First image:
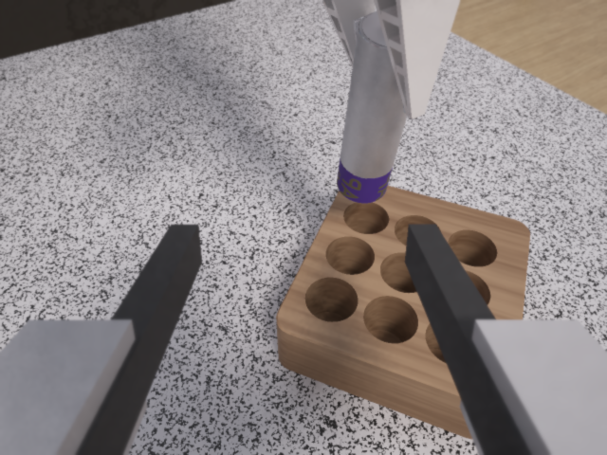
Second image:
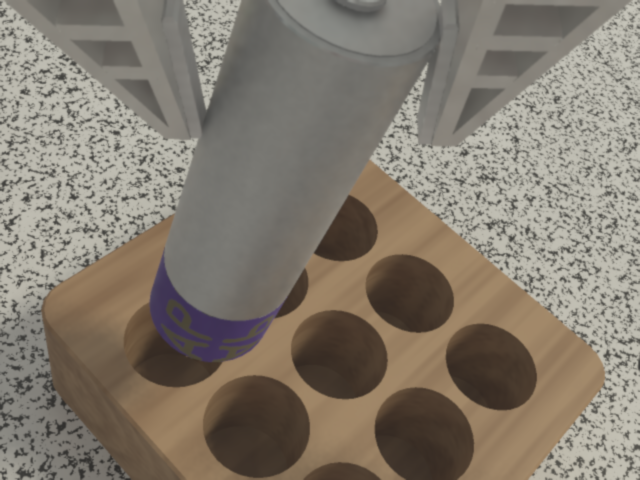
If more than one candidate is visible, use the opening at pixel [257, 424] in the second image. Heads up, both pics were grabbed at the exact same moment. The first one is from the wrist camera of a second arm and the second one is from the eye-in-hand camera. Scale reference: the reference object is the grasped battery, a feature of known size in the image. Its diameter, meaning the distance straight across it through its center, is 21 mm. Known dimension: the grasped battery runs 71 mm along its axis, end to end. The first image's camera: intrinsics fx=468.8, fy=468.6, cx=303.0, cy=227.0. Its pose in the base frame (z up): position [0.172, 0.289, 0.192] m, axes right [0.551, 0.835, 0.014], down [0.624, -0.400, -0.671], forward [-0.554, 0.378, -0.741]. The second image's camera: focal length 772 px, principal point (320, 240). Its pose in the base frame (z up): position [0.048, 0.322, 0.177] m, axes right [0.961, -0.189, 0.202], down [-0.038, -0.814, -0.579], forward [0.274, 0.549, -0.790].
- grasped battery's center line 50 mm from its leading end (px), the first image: (382, 84)
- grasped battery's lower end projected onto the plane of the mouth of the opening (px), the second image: (197, 378)
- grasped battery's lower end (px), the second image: (210, 307)
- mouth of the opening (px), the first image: (350, 254)
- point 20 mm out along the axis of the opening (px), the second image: (272, 380)
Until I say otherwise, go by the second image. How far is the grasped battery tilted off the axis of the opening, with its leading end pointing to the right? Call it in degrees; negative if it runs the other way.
-7
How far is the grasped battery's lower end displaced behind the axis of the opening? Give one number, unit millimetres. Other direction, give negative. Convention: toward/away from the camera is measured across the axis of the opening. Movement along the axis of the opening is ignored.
6.5
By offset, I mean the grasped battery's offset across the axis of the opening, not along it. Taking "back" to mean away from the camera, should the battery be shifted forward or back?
forward
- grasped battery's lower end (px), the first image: (361, 183)
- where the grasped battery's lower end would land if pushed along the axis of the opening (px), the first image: (355, 229)
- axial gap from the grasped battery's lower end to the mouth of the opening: 28.4 mm
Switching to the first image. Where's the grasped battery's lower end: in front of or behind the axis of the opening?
behind
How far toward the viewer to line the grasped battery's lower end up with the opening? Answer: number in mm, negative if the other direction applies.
15.3
